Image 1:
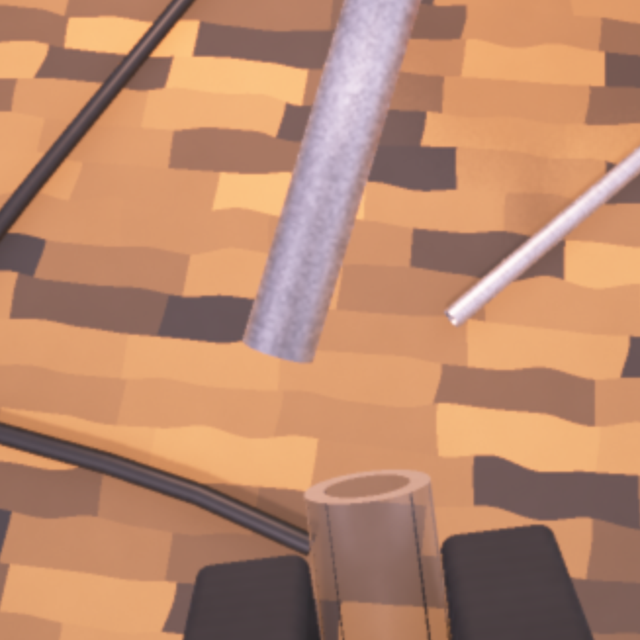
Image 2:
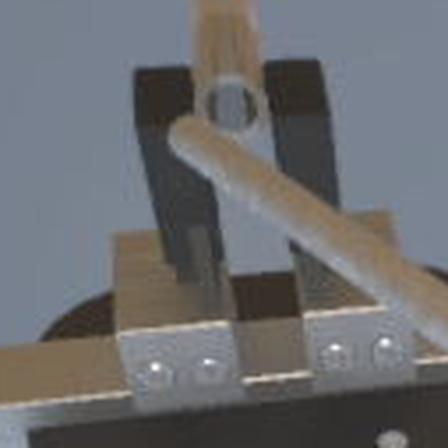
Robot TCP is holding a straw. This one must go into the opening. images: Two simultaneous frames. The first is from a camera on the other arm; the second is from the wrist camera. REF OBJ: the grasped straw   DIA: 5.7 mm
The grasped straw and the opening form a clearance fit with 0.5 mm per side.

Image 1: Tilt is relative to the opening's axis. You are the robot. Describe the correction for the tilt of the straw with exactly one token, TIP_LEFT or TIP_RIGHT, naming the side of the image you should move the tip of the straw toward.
TIP_RIGHT
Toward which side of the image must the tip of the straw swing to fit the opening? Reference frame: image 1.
Right
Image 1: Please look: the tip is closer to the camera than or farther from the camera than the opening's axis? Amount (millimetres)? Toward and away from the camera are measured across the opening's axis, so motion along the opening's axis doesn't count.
Farther, 0.6 mm
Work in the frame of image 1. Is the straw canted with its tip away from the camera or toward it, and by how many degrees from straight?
Tip away from the camera, 4°
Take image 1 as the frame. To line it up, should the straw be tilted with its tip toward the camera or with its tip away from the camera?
Tilt it 4° with its tip toward the camera.
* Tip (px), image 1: (277, 351)
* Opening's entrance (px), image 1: (367, 485)
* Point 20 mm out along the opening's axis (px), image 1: (334, 228)
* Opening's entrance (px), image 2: (231, 108)
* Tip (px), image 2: (189, 137)
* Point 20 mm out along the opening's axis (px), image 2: (236, 158)
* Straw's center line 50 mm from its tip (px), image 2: (387, 276)
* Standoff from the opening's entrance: 11.1 mm
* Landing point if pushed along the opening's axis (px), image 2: (188, 110)
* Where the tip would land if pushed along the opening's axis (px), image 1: (295, 494)
